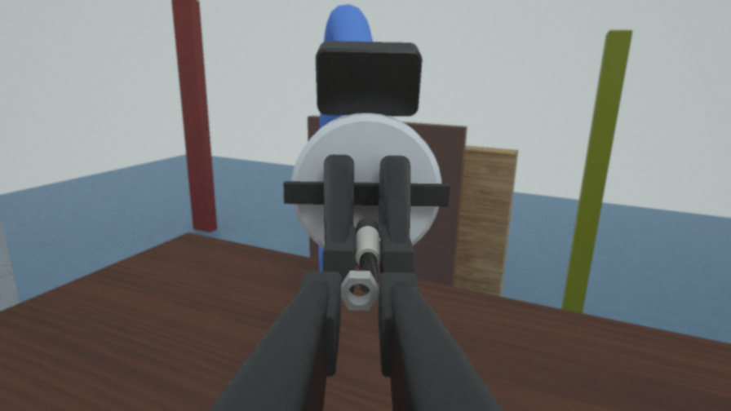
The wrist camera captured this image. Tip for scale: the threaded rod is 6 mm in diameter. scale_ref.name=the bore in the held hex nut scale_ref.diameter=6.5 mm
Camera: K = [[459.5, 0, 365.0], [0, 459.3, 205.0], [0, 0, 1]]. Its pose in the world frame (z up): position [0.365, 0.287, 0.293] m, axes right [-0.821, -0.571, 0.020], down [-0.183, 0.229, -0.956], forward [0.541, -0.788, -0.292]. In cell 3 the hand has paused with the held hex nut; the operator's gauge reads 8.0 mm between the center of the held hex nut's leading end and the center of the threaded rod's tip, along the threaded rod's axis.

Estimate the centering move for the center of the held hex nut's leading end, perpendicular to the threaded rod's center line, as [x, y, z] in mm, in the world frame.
[-2.3, -1.5, -3.3]
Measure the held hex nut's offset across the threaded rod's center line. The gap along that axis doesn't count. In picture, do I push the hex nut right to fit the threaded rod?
Yes
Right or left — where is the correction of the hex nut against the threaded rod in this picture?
Right
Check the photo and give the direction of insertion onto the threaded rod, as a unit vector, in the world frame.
[0.57, -0.82, -0.03]
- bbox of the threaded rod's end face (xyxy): [359, 276, 378, 293]
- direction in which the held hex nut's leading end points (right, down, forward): [0.02, -0.28, 0.96]
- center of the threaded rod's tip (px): (368, 284)
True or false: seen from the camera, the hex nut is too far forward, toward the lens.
True
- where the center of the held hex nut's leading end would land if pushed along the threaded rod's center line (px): (359, 274)
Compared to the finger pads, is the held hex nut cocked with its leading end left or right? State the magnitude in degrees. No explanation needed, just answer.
right, 1°
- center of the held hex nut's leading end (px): (359, 286)
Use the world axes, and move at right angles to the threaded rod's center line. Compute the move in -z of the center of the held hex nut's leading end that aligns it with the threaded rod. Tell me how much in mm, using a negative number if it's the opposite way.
3.3
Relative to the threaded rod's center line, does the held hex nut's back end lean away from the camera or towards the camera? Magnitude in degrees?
away, 1°
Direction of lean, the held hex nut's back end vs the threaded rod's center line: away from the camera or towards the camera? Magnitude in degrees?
away, 1°
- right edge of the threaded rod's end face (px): (378, 284)
